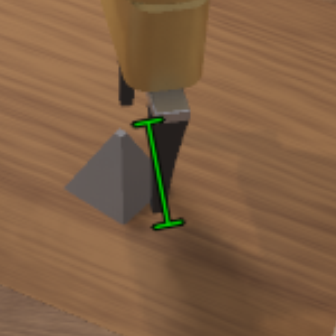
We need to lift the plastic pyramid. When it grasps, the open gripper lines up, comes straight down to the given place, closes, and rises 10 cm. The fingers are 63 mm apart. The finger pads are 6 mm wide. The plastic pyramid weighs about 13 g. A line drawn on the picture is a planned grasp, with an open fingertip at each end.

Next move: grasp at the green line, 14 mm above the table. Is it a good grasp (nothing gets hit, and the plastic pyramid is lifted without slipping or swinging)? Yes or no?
No
